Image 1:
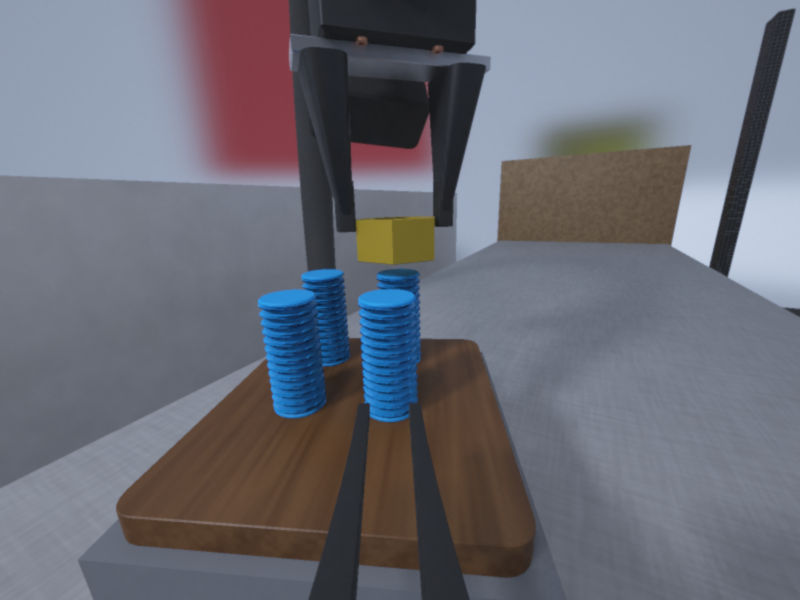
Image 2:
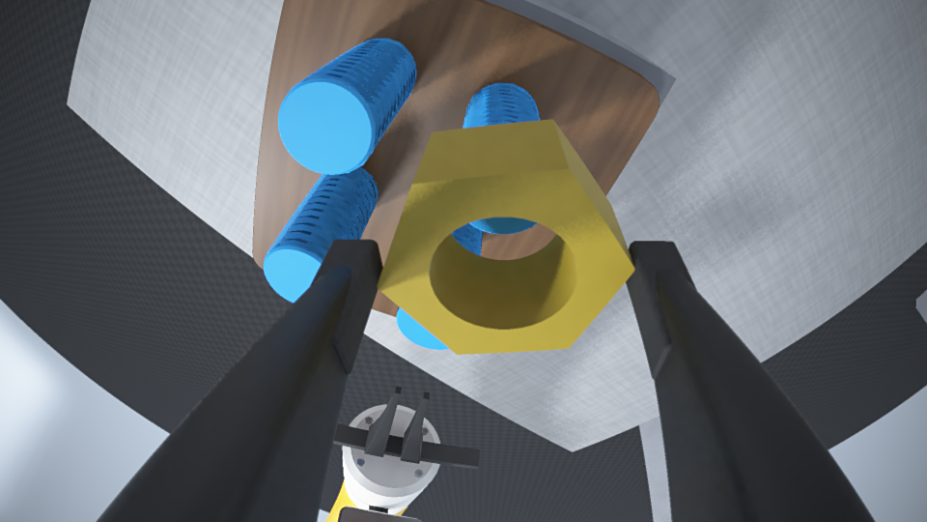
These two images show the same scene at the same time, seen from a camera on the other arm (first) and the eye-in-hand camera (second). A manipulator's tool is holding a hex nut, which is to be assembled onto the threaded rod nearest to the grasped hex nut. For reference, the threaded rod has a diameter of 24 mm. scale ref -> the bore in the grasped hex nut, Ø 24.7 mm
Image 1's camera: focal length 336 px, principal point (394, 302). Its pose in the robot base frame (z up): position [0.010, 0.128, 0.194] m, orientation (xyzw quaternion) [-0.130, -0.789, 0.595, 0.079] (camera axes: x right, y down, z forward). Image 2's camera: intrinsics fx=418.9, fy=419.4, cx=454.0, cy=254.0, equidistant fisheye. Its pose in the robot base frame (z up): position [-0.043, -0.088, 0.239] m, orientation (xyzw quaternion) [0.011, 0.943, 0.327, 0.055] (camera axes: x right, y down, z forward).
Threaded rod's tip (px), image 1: (398, 272)
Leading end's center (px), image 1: (397, 257)
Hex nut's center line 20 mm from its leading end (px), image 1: (396, 218)
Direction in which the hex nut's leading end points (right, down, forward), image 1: [0.03, 0.96, 0.28]
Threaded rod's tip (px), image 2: (503, 193)
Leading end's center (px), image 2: (503, 212)
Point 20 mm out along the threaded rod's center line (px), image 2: (503, 249)
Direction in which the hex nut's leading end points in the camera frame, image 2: [0.10, -0.62, 0.78]
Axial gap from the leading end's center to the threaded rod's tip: 8.0 mm
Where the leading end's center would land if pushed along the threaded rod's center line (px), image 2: (503, 193)
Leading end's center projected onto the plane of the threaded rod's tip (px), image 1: (398, 272)
